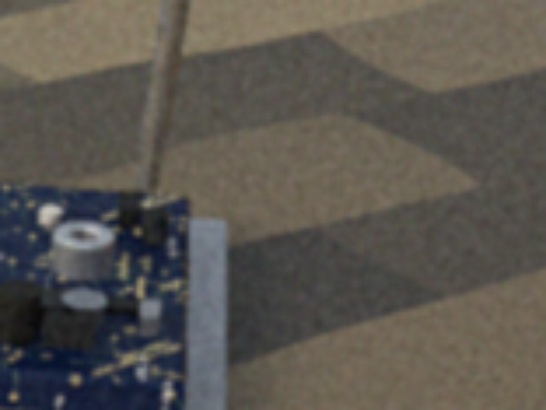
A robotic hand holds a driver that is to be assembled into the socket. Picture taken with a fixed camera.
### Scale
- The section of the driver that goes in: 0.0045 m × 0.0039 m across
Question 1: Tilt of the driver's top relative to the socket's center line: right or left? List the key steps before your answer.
Tip at (146, 185)
30 mm back along its center line: (172, 24)
If it were straight, that would be at (161, 17)
The difference has a component of 11.2 px right
At about 6.2 px/mm, that's 11.2 / 6.2 = 1.8 mm
Its top leans asin(1.8 / 30) = 3° that way, so its tip points left
Answer: right

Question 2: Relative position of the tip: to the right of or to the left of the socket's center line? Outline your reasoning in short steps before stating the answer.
Tip at (146, 185), socket at (84, 233)
Gap along the axis ≈ 10.4 mm
Pushed straight in, it lands at (141, 241)
Its miss has a component of 57.4 px right
Scale that way ≈ 5.97 px/mm
Offset = 57.4 / 5.97 = 9.6 mm
Answer: right

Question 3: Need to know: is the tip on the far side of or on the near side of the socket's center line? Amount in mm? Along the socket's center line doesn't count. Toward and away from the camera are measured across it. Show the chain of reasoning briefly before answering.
Tip at (146, 185), socket at (84, 233)
Gap along the axis ≈ 10.4 mm
Pushed straight in, it lands at (141, 241)
Its miss has a component of 3.2 px to the near side
Scale that way ≈ 2.48 px/mm
Offset = 3.2 / 2.48 = 1.3 mm
Answer: near side, 1.3 mm

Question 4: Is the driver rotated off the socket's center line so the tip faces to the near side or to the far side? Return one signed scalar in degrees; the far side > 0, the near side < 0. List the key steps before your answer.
Tip at (146, 185)
30 mm back along its center line: (172, 24)
If it were straight, that would be at (161, 17)
The difference has a component of 5.6 px to the near side
At about 2.21 px/mm, that's 5.6 / 2.21 = 2.5 mm
Its top leans asin(2.5 / 30) = 5° that way, so its tip points to the far side
Answer: 5

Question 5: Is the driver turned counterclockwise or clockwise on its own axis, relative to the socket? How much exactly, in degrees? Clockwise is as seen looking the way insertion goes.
Can't tell exactly from this view: probably between 23 deg clockwise and 38 deg counterclockwise. A closer look or another angle would help.
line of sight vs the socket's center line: 65 deg
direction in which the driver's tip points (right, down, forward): [-0.07, 0.85, 0.53]
